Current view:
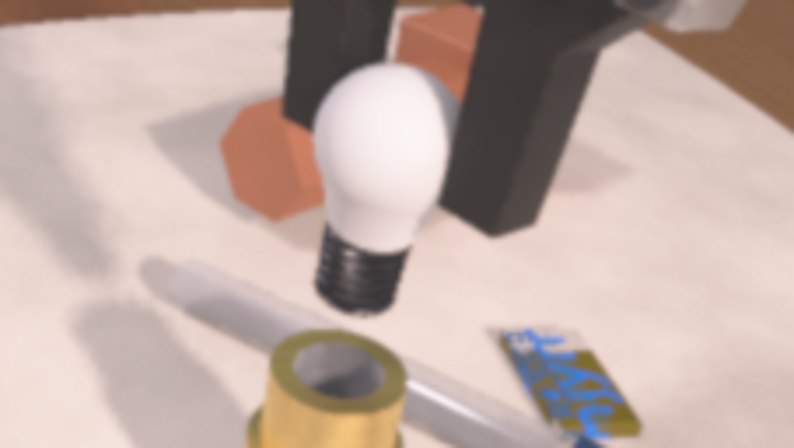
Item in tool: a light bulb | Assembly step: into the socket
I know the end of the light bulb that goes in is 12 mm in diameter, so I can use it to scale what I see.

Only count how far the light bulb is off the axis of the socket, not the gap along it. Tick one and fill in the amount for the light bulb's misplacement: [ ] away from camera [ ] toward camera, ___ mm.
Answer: Away from camera, 5.0 mm

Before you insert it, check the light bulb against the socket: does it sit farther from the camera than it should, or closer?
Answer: Farther

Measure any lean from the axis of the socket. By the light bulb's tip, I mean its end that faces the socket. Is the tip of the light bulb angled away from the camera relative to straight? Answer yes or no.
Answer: yes

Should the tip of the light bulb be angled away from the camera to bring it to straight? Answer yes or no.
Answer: no

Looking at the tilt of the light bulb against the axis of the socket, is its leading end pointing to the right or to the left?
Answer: Left

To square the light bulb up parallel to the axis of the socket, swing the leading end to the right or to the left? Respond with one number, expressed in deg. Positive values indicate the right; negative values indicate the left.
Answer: 4

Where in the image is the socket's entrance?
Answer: (339, 369)

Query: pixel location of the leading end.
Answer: (354, 290)

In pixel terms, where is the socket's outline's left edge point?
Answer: (294, 361)

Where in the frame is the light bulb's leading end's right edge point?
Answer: (394, 300)

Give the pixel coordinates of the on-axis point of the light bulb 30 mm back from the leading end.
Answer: (401, 106)

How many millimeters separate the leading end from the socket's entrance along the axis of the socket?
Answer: 10.1 mm

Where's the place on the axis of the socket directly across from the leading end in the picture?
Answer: (350, 310)

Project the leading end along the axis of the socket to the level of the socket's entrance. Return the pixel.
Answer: (343, 349)

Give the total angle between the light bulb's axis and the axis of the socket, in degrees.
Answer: 8°
